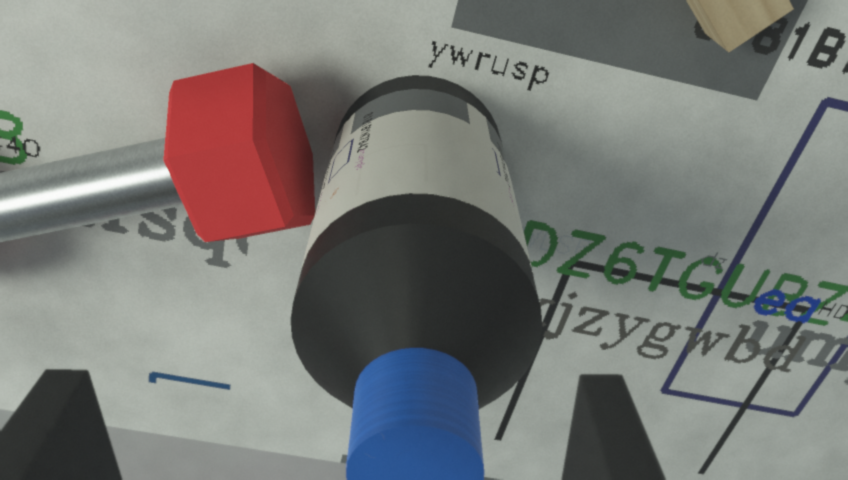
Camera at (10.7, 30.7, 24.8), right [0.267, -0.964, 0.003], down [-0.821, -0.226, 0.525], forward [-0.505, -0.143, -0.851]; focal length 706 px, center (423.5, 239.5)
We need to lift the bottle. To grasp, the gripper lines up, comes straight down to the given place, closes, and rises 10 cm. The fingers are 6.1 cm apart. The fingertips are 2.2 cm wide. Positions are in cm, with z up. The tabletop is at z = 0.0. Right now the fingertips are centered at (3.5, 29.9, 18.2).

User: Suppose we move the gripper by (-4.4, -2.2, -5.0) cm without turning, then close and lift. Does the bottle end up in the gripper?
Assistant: Yes.

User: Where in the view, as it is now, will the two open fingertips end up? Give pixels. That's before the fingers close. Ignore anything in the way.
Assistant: (279, 415) and (547, 418)

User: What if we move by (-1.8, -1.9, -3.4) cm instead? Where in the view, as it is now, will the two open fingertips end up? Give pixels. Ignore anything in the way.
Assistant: (273, 381) and (594, 384)

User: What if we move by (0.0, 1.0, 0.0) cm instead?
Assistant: (27, 416) and (496, 420)
